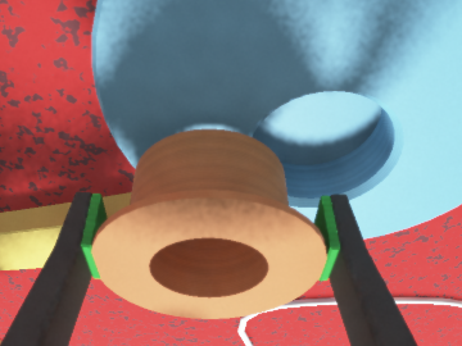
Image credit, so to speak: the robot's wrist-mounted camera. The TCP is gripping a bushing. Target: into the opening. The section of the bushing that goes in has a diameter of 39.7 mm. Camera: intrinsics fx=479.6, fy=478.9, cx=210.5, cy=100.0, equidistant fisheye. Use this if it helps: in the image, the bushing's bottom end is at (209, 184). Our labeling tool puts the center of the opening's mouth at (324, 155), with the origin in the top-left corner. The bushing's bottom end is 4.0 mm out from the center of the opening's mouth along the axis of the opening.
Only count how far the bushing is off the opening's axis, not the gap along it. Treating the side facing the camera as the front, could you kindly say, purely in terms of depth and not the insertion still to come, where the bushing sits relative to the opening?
Behind it
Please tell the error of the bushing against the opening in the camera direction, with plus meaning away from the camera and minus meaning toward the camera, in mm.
+2 mm
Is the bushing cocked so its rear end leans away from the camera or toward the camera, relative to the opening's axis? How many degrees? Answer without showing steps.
0 degrees
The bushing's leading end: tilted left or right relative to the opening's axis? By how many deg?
0 degrees
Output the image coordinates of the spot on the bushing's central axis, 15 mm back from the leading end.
(209, 230)
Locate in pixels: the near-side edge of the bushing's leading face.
(196, 129)
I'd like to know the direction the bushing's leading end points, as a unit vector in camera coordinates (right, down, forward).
[0.00, -0.63, 0.78]
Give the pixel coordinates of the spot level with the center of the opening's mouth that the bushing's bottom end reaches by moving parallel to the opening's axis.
(209, 172)
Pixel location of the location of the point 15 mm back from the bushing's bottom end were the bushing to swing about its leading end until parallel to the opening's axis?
(208, 230)
